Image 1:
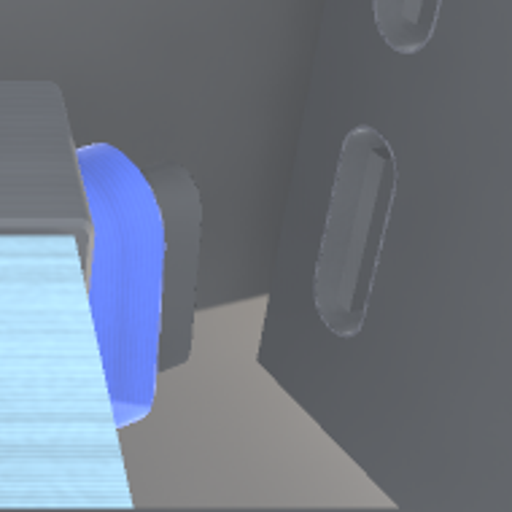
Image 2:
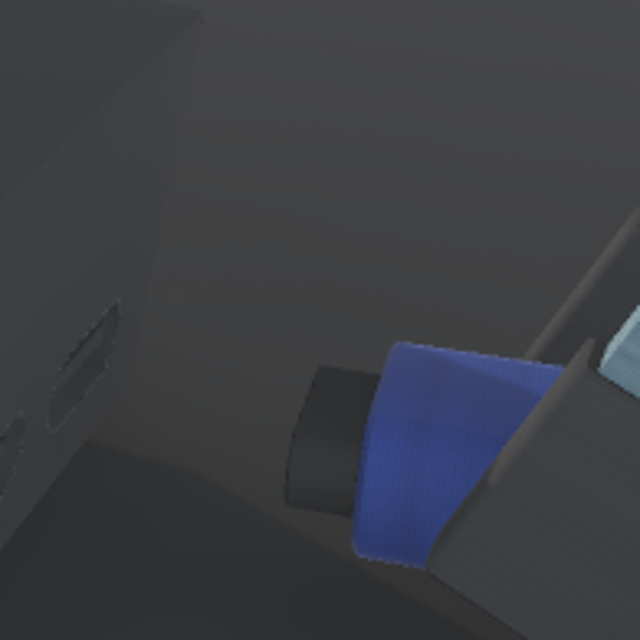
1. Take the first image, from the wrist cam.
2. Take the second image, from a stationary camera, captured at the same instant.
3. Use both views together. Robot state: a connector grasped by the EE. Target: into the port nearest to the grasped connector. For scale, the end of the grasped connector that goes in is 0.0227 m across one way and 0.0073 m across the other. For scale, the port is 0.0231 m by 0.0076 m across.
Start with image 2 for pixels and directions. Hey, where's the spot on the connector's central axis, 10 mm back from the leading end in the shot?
(418, 452)

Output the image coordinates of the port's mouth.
(85, 364)

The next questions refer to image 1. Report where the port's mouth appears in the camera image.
(352, 235)

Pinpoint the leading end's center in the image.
(174, 264)

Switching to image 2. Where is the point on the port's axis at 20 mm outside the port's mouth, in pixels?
(299, 426)

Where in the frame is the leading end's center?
(302, 433)

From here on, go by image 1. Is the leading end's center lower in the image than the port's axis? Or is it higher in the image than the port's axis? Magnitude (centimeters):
0.09 cm higher

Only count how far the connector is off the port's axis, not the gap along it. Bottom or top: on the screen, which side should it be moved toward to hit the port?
bottom

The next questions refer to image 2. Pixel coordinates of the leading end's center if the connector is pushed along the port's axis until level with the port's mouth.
(81, 369)

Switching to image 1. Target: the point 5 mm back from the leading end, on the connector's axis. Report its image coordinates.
(131, 281)

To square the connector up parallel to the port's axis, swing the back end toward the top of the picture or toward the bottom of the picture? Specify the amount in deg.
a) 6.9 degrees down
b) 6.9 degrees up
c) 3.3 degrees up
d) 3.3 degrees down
b

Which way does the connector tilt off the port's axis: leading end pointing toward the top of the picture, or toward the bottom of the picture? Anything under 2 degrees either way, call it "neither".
Up

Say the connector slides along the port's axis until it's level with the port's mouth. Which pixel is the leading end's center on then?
(354, 225)

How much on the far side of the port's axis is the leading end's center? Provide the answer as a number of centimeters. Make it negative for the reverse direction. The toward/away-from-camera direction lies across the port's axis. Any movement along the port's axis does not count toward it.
-0.06

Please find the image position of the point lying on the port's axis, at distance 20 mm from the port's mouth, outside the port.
(178, 274)
